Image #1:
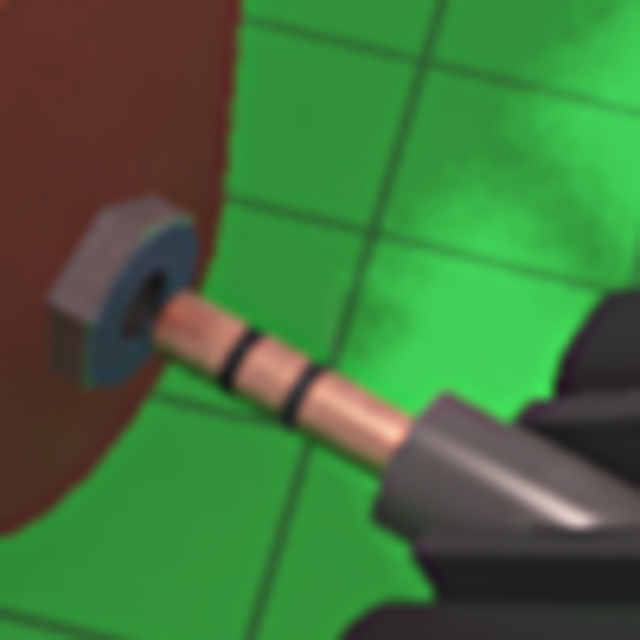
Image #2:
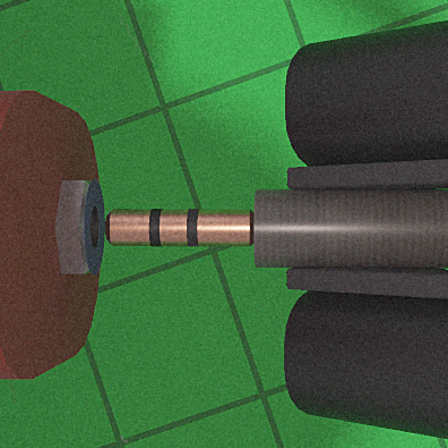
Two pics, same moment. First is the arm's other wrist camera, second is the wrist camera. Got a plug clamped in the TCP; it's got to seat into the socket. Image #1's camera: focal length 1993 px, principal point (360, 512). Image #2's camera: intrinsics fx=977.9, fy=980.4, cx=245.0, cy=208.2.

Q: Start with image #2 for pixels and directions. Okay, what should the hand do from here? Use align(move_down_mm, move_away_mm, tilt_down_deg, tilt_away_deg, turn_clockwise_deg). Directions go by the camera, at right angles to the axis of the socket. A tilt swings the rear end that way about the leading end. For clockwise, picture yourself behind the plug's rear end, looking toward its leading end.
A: align(0.0, 0.0, 0, 0, 0)
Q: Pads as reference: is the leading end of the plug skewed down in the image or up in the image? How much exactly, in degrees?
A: 0 degrees
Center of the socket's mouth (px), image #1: (143, 305)
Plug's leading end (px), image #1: (164, 318)
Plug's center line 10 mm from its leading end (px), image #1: (338, 416)
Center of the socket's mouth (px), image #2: (94, 227)
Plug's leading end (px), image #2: (107, 227)
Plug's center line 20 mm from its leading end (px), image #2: (320, 228)
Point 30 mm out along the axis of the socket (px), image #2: (415, 228)
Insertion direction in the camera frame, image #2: [-1.00, 0.00, 0.06]
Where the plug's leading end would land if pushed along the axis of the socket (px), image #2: (94, 227)
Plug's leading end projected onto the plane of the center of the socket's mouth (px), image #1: (143, 306)
